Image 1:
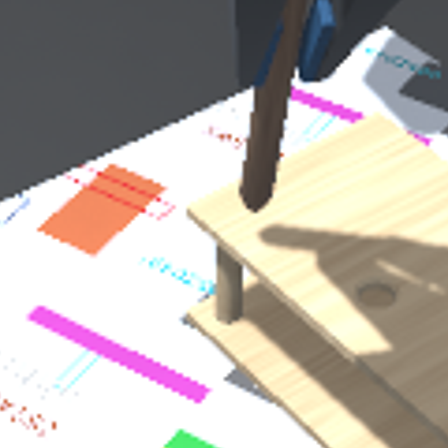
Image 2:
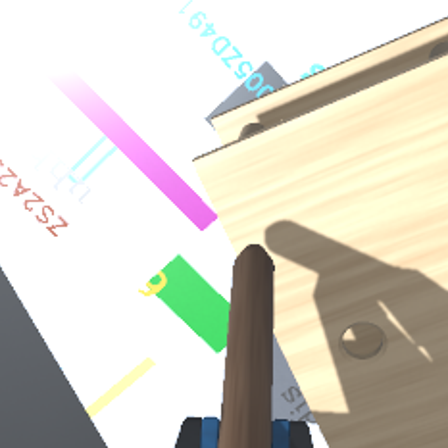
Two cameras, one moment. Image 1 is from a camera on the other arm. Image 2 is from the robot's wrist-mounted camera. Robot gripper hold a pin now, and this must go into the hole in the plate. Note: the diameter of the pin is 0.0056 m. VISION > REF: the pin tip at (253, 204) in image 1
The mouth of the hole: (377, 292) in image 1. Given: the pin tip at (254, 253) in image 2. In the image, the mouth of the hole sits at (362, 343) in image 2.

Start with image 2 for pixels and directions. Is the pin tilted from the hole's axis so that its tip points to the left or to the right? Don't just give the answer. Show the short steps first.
Tip at (254, 253)
30 mm back along its center line: (246, 404)
If it were straight, that would be at (236, 358)
The difference has a component of 9.0 px to the right
At about 9.21 px/mm, that's 9.0 / 9.21 = 1.0 mm
Its back end leans asin(1.0 / 30) = 2° that way, so its tip points to the left
Final answer: Left
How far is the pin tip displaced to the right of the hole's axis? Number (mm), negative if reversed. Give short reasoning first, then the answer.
Tip at (254, 253), hole at (362, 343)
Gap along the axis ≈ 7.1 mm
Pushed straight in, it lands at (257, 234)
Its miss has a component of 106.8 px to the left
Scale that way ≈ 6.78 px/mm
Offset = 106.8 / 6.78 = 15.8 mm
Final answer: -15.8
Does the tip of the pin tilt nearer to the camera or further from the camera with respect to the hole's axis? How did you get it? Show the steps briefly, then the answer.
Tip at (254, 253)
30 mm back along its center line: (246, 404)
If it were straight, that would be at (236, 358)
The difference has a component of 48.3 px further from the camera
At about 8.02 px/mm, that's 48.3 / 8.02 = 6.0 mm
Its back end leans asin(6.0 / 30) = 12° that way, so its tip points nearer to the camera
Final answer: Nearer
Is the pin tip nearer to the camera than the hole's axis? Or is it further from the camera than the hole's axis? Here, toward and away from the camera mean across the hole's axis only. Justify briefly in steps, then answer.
Image 2: tip at (254, 253), hole at (362, 343)
Image 1: tip at (253, 204), hole at (377, 292)
Let g be the gap along the axis, d the offset away from image 2's camera, and s the offset to the right in image 2
s ≈ -15.8 mm
In image 2 it looks -13.7 mm out along the axis: 0.47 g + 0.88 d + 0.11 s = -13.7
In image 1 it looks 12.1 mm out along the axis: 0.73 g - 0.63 d + 0.26 s = 12.1
Solving: g = 7.2 mm, d = -17.4 mm
Final answer: Nearer
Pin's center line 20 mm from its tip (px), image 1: (267, 123)
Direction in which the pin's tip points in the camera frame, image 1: [-0.09, 0.67, 0.74]
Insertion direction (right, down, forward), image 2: [0.06, -0.41, 0.91]
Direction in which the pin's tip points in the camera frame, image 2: [0.02, -0.59, 0.81]
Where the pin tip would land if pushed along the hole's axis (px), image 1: (253, 237)
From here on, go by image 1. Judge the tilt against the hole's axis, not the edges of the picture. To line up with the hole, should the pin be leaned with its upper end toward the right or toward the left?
Its upper end should be leaned toward the left.
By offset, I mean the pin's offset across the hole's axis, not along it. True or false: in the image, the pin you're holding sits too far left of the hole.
True
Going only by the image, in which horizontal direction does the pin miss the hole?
Leftward
